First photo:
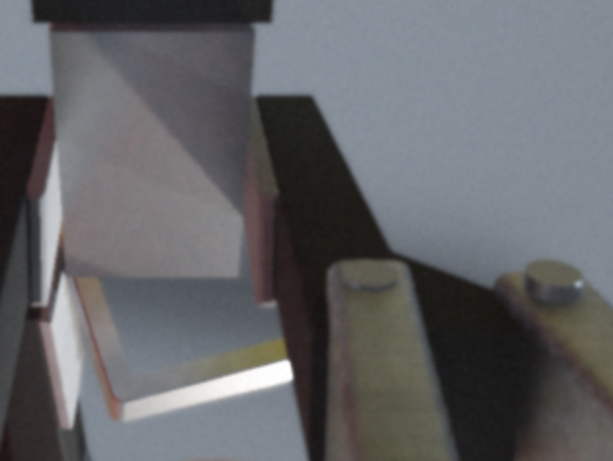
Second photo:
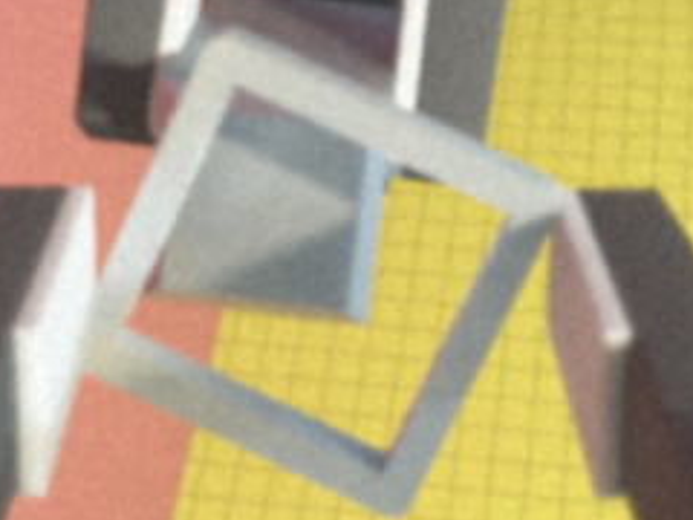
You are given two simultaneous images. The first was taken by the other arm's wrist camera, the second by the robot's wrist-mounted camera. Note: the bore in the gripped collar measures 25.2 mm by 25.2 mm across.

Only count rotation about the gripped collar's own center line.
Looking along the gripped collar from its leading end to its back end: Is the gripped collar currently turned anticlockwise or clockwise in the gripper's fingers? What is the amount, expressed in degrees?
Anticlockwise, 24°

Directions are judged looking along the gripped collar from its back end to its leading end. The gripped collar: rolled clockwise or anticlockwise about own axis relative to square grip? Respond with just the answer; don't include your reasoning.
Clockwise

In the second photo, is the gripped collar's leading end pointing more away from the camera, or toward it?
Away

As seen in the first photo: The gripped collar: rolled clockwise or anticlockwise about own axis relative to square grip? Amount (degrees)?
Anticlockwise, 24°

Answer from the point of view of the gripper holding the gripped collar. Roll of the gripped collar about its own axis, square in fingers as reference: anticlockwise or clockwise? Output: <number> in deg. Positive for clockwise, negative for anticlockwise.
24
